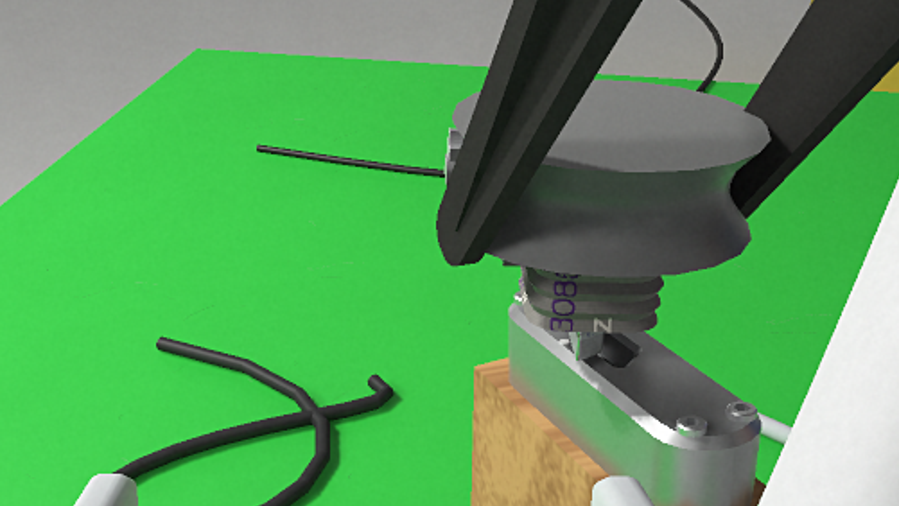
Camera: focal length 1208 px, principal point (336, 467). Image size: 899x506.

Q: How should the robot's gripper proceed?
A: Tilt the held part's tail end 4 degrees left, pivoting on its tip. Roll it 23 degrees counterclockwise, as seen from its tail end. Move the held part 2.8 mm right and 2.3 mm farther from the camera. Then guide it straight in.
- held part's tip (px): (582, 333)
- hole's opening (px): (597, 334)
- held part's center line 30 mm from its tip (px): (600, 175)
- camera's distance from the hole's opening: 23.3 cm
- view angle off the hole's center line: 63 degrees
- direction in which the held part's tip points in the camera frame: [0.00, 0.84, 0.54]
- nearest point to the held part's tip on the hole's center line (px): (597, 327)
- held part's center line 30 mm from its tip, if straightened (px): (587, 176)
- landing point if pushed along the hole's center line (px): (581, 339)
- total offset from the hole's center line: 3.6 mm
